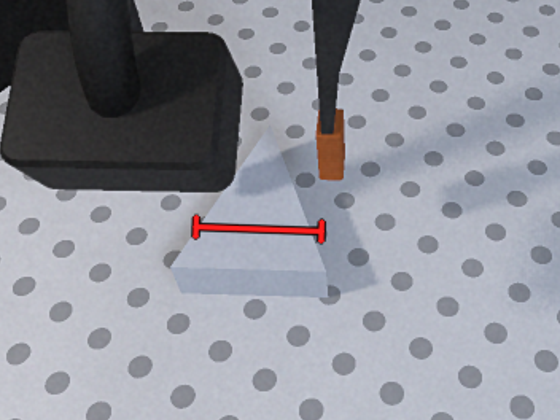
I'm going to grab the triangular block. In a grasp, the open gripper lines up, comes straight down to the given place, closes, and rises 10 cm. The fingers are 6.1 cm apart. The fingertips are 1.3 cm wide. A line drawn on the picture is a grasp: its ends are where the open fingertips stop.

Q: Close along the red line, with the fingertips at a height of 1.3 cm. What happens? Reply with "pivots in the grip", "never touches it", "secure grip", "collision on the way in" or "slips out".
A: secure grip
